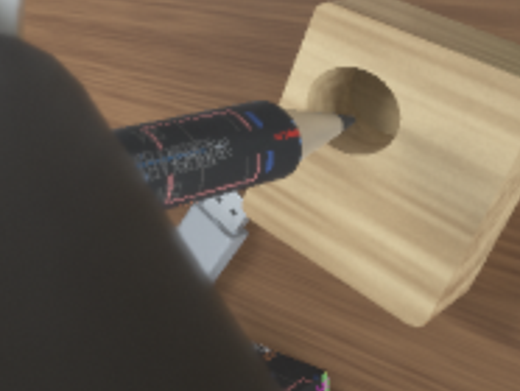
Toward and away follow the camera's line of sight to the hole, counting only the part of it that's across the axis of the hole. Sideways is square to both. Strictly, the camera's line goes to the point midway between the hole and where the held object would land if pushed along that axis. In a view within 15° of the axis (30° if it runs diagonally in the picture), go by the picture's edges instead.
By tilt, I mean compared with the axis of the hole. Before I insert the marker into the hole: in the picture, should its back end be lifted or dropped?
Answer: Dropped
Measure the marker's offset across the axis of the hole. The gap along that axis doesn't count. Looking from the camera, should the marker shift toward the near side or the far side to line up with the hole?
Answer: Far side
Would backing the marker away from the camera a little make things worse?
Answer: No
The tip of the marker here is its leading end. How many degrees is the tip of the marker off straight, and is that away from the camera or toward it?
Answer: 6°, toward the camera
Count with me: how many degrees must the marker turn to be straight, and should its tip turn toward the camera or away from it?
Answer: 6 degrees, away from the camera.
